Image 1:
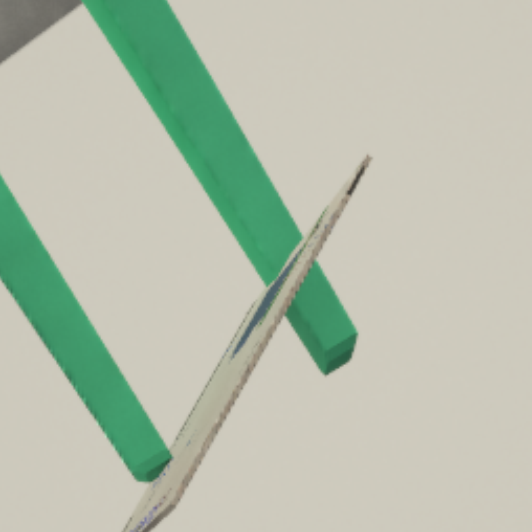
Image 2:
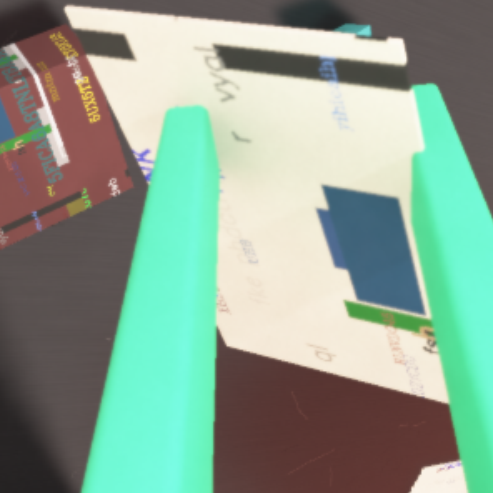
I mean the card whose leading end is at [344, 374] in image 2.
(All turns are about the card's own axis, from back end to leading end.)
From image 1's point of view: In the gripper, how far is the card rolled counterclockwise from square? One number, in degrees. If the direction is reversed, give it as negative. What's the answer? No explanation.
29
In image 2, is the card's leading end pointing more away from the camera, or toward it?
Away
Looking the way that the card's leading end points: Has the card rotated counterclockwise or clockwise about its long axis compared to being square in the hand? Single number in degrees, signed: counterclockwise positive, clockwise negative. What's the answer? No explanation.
-29
